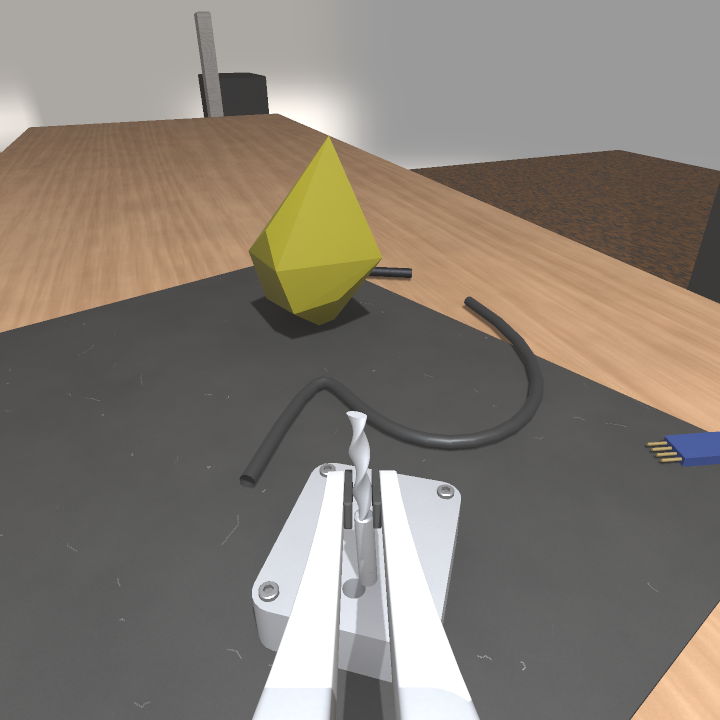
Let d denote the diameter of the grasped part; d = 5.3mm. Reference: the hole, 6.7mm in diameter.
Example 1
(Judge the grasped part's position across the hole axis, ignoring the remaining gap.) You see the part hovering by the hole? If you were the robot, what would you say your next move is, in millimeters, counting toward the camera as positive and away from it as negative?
+2.5 mm

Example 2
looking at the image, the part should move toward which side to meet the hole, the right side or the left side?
the left side

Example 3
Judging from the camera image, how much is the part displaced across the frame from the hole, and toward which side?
4.2 mm toward the right

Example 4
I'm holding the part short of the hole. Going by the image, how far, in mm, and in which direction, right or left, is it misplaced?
4.2 mm, right

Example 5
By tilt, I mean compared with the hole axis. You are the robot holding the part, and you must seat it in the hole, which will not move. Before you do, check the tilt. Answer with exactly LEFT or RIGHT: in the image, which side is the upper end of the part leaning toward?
LEFT

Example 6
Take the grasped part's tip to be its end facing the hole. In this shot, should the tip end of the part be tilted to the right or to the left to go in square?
It should be tilted to the left.

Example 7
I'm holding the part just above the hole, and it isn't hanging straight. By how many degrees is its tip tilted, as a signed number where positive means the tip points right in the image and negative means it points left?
2°
